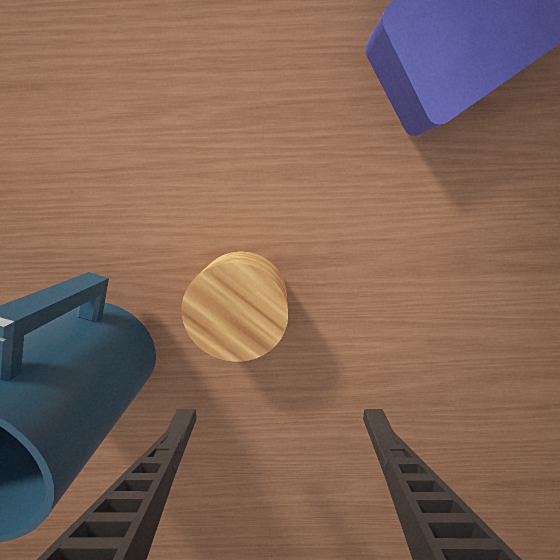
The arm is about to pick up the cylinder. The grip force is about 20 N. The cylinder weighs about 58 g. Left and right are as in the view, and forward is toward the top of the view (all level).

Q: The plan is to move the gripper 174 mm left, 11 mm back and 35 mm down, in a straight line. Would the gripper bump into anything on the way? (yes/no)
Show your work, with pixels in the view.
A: Path of the gripper's tip: (279, 414) to (9, 388)
Height above the table: 63 mm to 28 mm
After 33 mm, a finger hits the mug at (53, 487).
Answer: yes

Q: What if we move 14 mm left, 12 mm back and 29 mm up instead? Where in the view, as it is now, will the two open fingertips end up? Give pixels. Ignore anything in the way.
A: (146, 488) and (347, 488)

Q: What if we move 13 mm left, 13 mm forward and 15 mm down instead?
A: (179, 374) and (334, 374)
